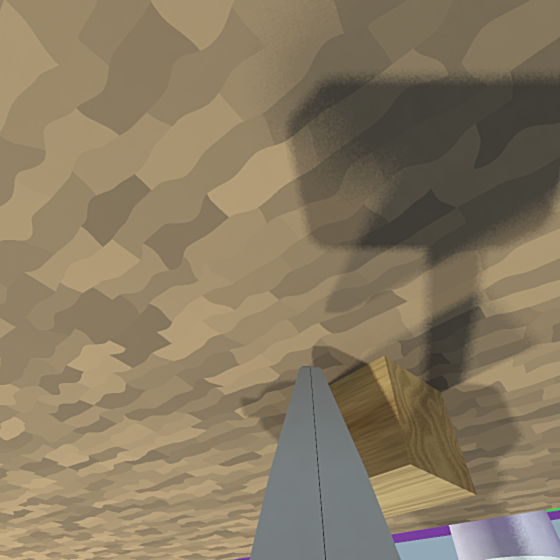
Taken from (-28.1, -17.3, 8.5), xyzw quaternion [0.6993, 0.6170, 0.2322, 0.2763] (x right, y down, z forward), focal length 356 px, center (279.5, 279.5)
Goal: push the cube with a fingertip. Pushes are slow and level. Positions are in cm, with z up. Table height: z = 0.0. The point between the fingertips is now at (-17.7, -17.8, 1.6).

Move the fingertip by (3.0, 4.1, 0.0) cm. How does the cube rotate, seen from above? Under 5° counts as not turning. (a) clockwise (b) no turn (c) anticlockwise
a
